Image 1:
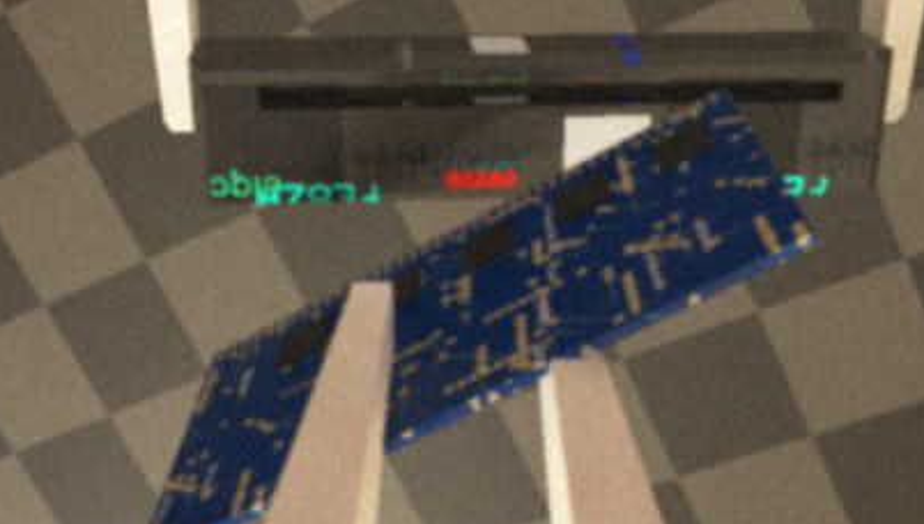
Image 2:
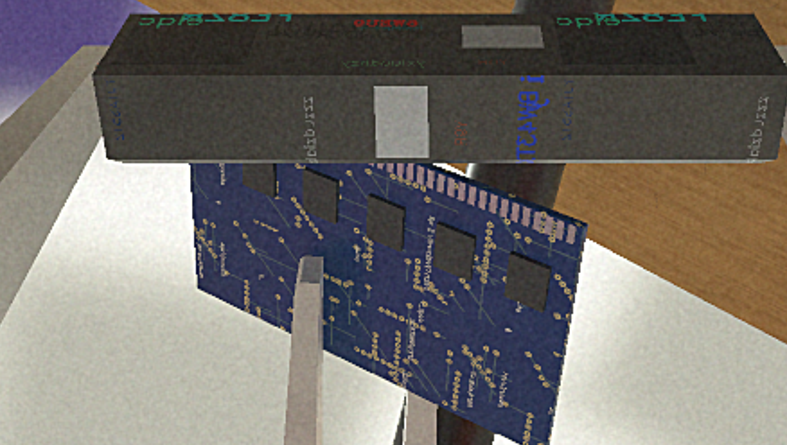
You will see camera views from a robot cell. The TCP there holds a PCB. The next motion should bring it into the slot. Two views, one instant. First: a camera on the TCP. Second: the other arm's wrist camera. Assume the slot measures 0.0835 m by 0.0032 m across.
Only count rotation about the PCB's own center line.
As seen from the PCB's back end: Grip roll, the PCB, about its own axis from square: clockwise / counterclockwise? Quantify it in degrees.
Counterclockwise, 29.5°
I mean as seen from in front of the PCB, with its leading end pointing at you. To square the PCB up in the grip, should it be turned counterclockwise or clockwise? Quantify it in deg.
Counterclockwise, 29.5°
